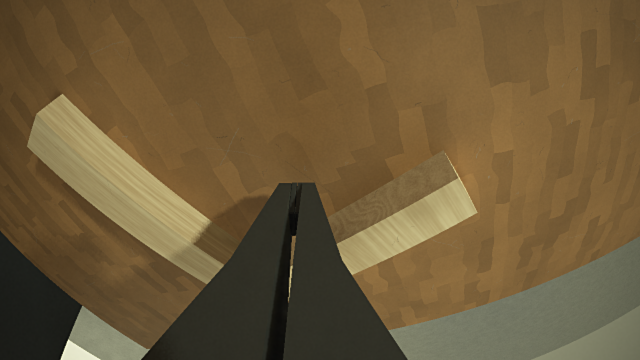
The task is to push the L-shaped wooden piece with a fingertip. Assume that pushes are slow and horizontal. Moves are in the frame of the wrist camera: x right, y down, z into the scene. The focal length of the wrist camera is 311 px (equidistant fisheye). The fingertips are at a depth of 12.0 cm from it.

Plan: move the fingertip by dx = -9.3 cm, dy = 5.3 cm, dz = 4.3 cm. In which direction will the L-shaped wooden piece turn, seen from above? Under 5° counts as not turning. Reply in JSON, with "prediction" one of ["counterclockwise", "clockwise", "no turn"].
{"prediction": "no turn"}
